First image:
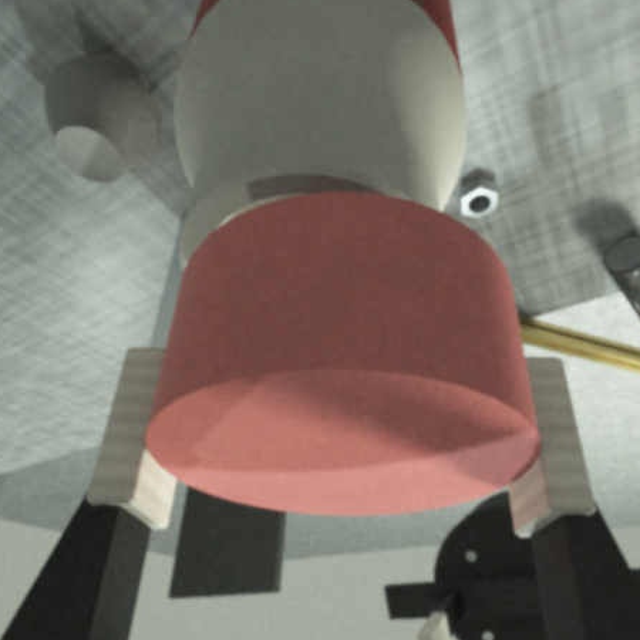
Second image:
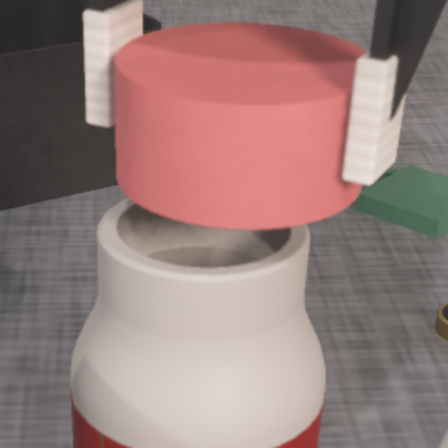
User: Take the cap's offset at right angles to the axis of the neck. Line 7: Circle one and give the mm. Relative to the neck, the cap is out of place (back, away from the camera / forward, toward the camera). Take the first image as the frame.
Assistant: Forward, toward the camera, 3.7 mm
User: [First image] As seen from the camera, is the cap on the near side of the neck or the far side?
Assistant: near
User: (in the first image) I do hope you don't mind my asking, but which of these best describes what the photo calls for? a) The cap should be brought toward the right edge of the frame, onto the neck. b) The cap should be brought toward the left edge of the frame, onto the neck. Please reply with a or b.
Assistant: b
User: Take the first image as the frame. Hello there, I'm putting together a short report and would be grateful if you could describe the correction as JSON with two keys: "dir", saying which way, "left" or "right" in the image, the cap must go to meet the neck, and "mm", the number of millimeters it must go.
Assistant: {"dir": "left", "mm": 5.8}
